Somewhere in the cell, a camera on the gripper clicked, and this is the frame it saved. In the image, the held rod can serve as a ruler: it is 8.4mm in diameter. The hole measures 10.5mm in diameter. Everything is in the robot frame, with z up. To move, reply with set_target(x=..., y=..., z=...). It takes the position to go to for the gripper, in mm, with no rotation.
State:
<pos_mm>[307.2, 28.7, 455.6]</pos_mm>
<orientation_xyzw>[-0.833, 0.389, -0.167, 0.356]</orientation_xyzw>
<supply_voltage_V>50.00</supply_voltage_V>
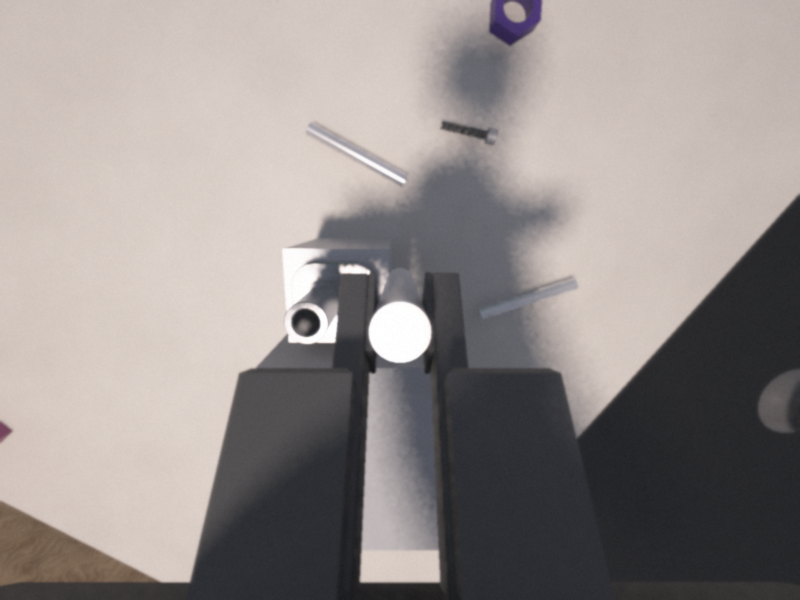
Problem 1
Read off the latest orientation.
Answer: [-0.833, 0.389, -0.167, 0.356]
